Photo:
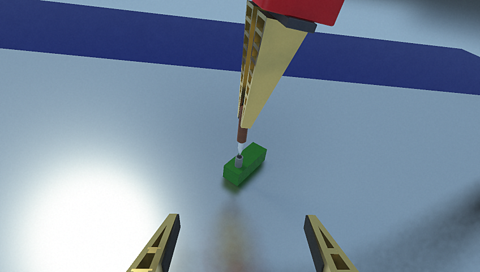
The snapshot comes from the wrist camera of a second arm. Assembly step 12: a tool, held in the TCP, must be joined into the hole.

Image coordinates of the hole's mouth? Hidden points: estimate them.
[239, 156]
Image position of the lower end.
[239, 155]
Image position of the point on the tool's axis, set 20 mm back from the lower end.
[241, 140]
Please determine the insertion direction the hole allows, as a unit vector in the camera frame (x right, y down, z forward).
[-0.11, 0.79, 0.60]
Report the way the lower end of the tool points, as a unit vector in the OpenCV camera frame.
[-0.10, 0.84, 0.53]
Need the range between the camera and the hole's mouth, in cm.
28.2 cm
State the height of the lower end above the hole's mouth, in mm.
2.7
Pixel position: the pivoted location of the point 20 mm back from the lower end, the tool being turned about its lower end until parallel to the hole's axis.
[241, 141]
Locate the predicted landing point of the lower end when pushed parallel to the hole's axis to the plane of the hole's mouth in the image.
[239, 156]
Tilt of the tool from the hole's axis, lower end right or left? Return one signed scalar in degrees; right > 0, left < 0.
1
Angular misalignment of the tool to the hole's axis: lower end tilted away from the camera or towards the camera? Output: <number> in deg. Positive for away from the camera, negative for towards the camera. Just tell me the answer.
-5
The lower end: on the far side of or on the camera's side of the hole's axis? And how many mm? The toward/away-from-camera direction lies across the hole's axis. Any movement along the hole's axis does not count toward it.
0.0 mm
